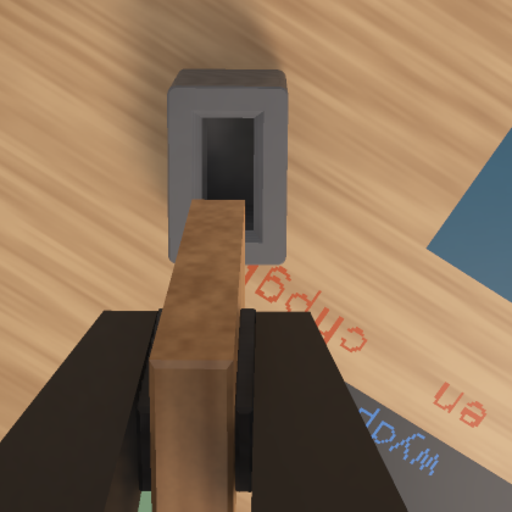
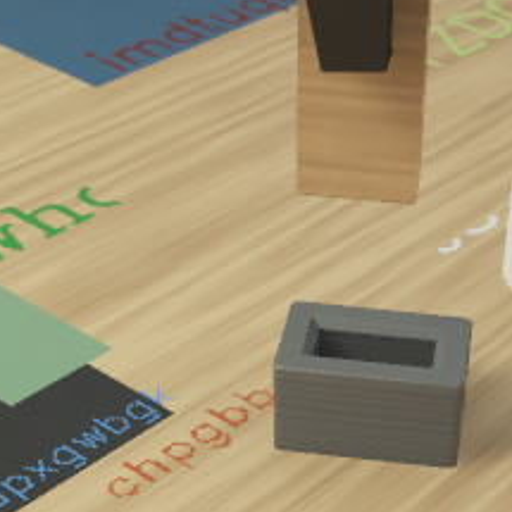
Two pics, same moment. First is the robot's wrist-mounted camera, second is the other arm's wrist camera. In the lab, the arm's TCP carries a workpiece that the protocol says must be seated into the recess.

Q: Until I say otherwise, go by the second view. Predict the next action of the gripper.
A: Shift the workpiece 4.5 mm right. Then slide it straight in.
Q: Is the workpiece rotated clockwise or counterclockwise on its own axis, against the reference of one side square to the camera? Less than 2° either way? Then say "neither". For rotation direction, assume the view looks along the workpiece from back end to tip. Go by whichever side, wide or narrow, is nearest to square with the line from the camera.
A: clockwise
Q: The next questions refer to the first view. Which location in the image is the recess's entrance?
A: (227, 177)
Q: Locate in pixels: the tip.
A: (219, 262)
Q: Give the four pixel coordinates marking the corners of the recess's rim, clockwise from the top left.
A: (201, 119), (254, 120), (253, 233), (201, 233)
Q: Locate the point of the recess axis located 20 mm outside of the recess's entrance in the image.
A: (222, 209)
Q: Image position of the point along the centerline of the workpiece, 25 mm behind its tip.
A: (209, 332)
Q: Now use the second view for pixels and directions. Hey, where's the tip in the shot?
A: (358, 189)
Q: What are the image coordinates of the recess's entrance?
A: (375, 341)
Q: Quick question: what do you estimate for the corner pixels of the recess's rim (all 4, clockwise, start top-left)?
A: (319, 320), (437, 332), (432, 362), (312, 350)
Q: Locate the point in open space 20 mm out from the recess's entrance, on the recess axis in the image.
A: (379, 255)
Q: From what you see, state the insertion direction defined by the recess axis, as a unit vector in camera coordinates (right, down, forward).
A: [-0.05, 0.76, 0.65]
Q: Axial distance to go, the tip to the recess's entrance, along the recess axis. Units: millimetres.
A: 33.6 mm
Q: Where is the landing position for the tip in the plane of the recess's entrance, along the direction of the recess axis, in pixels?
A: (352, 339)
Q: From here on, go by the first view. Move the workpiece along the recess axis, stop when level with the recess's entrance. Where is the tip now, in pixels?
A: (227, 198)
